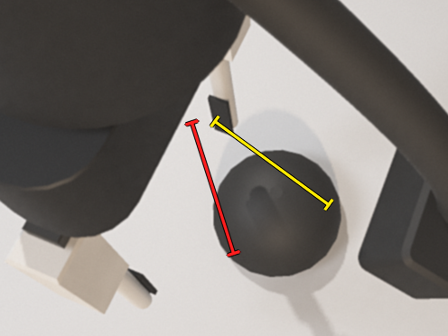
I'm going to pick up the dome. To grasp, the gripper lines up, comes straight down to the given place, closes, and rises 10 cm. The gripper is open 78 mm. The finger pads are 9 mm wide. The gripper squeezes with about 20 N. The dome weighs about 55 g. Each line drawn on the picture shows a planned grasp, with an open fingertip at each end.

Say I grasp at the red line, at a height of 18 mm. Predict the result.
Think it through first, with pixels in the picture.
Open fingertips: [191, 122] and [233, 253]
Way in: clear.
The fingers overlap it by 7 mm from their tips.
They only catch its edge, so the first finger pushes it aside.
Answer: A finger catches its edge, and pushes it aside.
